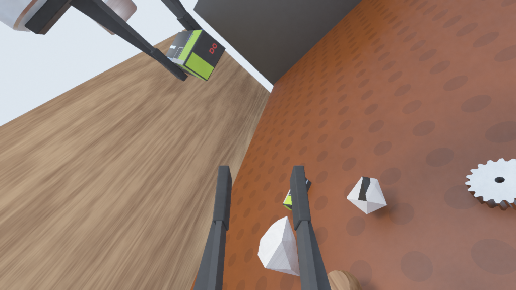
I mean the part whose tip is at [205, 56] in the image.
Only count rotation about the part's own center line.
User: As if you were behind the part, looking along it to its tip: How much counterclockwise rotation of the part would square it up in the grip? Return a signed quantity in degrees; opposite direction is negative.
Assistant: 10
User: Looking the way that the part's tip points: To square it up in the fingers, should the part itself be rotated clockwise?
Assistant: No
